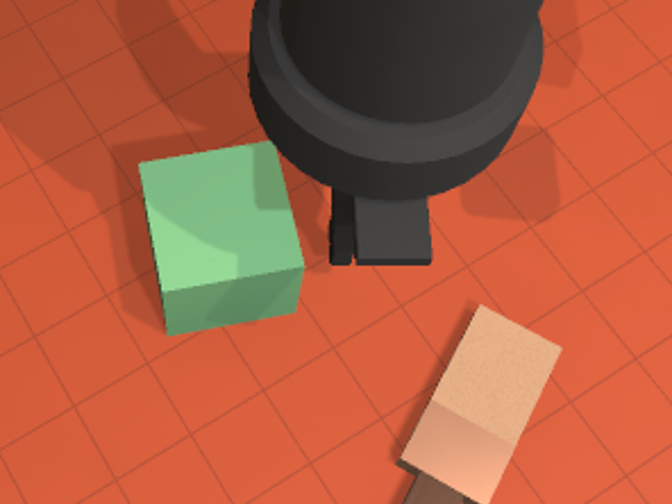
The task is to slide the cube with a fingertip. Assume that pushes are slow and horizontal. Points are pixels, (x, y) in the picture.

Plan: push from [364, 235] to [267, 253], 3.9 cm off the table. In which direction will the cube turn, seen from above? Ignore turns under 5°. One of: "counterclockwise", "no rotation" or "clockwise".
clockwise
